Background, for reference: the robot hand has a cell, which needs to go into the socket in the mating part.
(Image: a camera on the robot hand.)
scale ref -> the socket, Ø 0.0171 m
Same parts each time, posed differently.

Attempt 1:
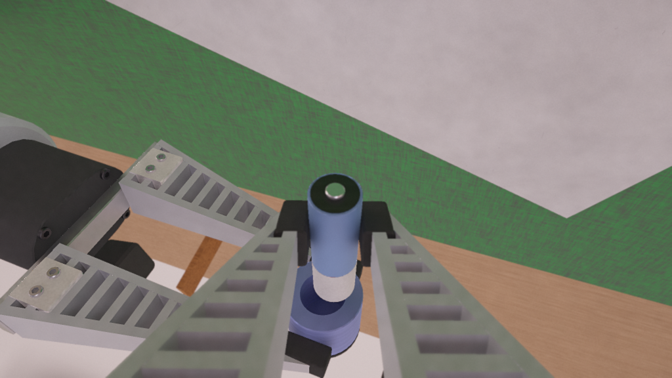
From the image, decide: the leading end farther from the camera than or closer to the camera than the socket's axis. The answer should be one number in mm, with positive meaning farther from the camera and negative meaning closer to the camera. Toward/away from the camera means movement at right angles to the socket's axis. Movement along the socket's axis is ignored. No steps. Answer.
-2

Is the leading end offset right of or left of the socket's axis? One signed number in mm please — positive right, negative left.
4

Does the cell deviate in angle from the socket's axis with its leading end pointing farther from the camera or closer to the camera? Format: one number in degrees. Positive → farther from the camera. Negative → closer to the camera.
2.1

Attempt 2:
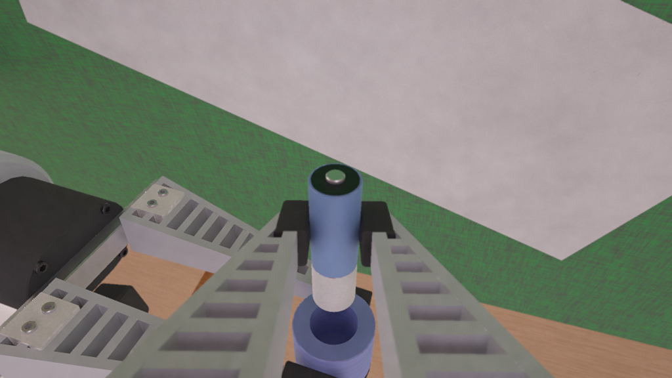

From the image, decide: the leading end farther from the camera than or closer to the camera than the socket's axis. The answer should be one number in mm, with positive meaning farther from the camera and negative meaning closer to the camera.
2

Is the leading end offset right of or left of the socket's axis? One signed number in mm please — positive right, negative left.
0

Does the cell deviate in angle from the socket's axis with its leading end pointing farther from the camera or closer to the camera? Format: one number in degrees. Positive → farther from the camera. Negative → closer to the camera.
0.0

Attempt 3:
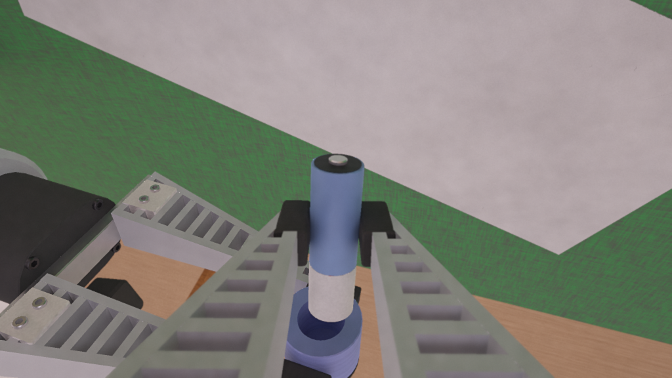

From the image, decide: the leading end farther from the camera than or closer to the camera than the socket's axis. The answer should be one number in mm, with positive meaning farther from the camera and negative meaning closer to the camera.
-6

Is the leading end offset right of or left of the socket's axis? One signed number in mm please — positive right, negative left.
3

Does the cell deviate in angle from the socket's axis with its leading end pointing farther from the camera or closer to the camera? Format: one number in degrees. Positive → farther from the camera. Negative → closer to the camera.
-14.9

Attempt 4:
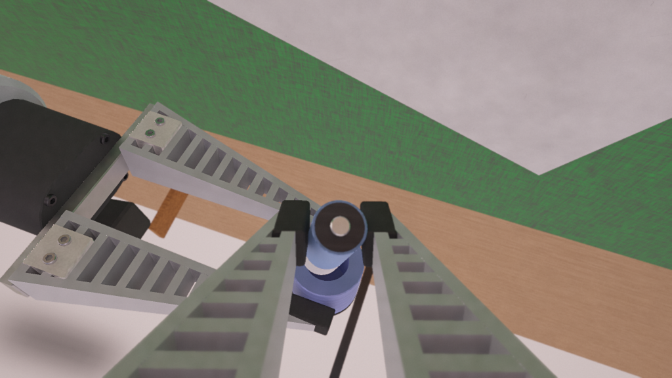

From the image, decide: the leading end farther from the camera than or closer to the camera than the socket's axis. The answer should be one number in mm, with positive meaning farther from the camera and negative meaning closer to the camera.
-4

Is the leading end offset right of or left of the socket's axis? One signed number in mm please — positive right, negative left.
-2

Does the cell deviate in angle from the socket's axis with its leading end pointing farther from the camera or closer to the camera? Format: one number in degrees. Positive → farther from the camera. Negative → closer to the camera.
16.1
